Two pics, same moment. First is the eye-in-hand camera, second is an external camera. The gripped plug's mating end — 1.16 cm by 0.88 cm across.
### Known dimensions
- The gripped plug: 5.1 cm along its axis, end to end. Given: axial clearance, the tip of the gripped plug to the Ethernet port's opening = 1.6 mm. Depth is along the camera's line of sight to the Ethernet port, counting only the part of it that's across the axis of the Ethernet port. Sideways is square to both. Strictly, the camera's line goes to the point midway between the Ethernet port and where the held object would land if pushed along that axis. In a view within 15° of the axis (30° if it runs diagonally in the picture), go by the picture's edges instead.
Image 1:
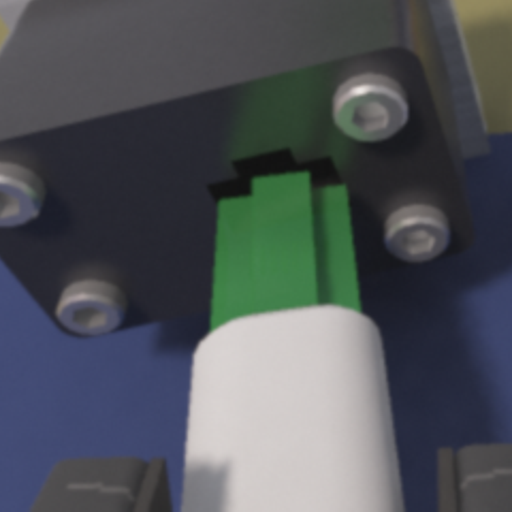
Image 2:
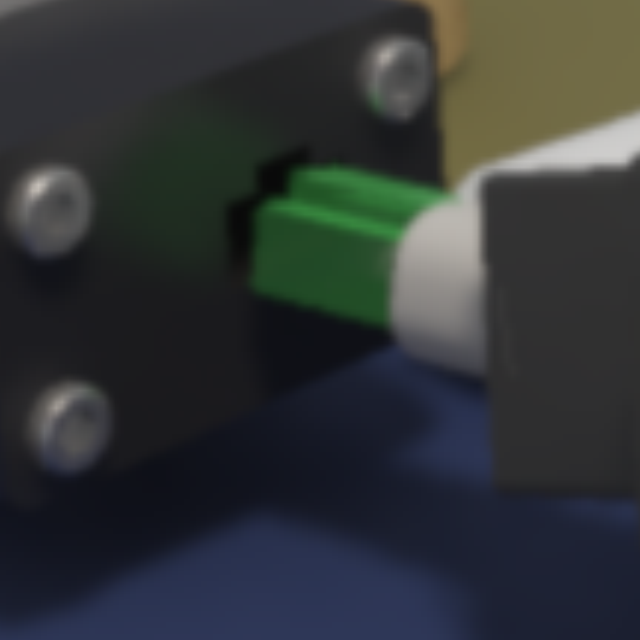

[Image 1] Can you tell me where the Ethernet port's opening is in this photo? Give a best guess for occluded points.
[280, 196]

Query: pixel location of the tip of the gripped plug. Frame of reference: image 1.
[286, 215]

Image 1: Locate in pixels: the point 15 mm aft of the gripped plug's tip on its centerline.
[290, 355]

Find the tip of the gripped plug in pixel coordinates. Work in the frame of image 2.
[305, 239]

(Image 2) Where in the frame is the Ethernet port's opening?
[287, 223]

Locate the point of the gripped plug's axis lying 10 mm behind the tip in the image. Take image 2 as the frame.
[401, 263]

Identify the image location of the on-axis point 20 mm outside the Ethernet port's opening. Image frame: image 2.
[465, 281]

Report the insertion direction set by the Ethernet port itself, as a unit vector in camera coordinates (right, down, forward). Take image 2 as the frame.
[-0.76, -0.12, 0.64]

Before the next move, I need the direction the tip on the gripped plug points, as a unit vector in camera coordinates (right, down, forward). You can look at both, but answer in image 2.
[-0.81, -0.10, 0.57]

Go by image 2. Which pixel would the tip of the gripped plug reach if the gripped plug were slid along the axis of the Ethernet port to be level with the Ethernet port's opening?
[291, 234]

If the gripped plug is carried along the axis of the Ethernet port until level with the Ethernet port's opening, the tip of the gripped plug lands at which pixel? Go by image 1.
[287, 202]

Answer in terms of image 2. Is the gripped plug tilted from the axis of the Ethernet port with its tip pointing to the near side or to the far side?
Near side

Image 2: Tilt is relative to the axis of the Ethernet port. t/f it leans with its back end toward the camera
false

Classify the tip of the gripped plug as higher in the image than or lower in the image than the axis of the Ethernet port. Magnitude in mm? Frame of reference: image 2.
1 mm lower

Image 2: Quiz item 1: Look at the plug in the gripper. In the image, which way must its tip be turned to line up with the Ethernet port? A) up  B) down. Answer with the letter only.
A

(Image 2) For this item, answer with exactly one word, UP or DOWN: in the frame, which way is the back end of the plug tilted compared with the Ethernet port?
UP

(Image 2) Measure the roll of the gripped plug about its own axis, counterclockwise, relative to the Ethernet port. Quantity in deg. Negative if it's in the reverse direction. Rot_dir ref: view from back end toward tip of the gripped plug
-14

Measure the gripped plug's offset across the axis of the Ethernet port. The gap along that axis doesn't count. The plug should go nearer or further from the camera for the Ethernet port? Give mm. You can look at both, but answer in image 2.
Nearer, 1 mm.
